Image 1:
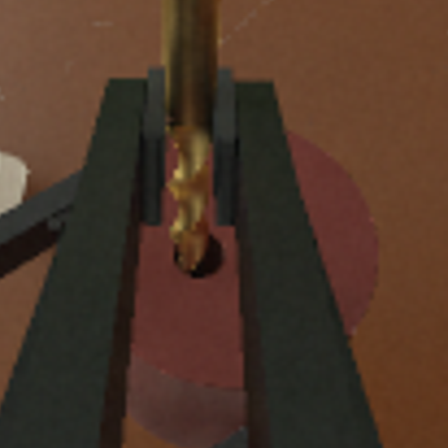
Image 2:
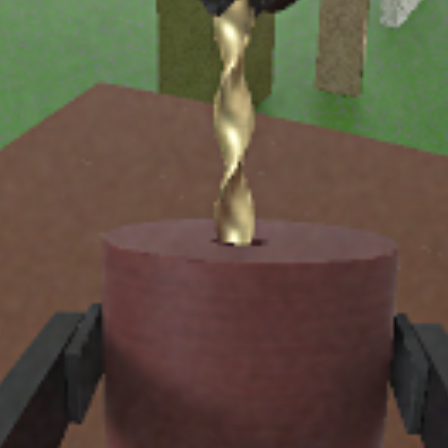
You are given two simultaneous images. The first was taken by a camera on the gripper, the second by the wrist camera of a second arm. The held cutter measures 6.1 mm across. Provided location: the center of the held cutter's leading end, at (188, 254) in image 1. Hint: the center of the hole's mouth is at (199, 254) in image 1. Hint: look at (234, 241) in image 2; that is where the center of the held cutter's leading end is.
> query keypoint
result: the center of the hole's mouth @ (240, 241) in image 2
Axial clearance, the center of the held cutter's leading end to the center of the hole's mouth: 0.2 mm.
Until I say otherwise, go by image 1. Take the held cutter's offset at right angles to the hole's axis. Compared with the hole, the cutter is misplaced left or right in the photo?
Left
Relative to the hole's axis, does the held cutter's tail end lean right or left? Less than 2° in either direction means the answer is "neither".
neither
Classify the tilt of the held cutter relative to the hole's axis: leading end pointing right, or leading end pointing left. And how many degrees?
right, 1°
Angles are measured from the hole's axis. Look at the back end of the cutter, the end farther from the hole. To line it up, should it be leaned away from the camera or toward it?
Toward it
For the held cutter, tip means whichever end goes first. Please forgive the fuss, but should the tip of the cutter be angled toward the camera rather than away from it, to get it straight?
No
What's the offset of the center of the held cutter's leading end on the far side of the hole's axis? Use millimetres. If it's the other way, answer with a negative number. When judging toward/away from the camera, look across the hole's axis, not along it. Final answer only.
-0.4
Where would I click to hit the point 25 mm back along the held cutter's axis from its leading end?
(189, 180)
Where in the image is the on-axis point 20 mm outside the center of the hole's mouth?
(204, 200)
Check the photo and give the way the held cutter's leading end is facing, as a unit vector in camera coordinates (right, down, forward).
[0.00, 0.60, 0.80]
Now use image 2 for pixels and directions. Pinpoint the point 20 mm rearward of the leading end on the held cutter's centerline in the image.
(233, 108)
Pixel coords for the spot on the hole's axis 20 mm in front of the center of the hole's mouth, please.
(243, 110)
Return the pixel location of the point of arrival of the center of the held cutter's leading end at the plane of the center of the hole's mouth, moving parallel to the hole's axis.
(234, 243)
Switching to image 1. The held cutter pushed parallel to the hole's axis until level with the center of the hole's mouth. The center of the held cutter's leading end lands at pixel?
(188, 255)
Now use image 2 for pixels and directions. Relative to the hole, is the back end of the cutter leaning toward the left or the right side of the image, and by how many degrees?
Toward the left side, 2 degrees
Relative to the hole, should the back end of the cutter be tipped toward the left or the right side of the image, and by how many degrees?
Toward the right side, 2 degrees
